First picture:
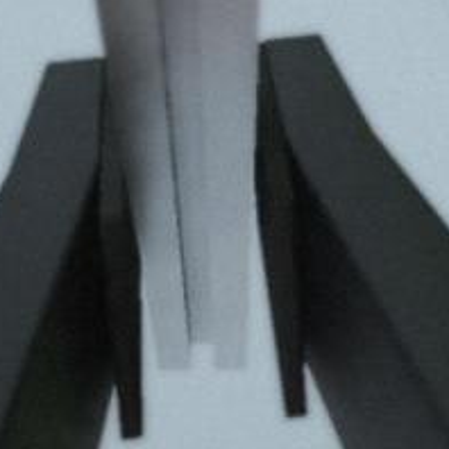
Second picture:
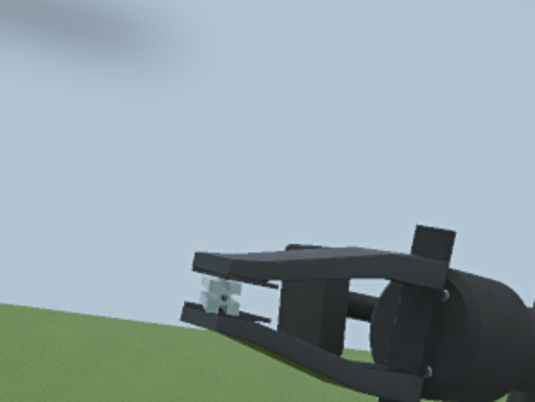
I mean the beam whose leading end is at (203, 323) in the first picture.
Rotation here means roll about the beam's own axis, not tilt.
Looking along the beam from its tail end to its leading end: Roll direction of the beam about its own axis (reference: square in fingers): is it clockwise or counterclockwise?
Clockwise

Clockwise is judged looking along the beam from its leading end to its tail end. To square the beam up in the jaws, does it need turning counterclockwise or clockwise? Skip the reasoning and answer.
Clockwise

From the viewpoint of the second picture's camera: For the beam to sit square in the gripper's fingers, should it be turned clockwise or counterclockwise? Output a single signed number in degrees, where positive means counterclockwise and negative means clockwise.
-6

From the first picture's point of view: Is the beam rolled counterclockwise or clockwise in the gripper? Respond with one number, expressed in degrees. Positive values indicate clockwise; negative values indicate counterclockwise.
+6

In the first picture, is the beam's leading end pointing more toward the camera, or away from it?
Away
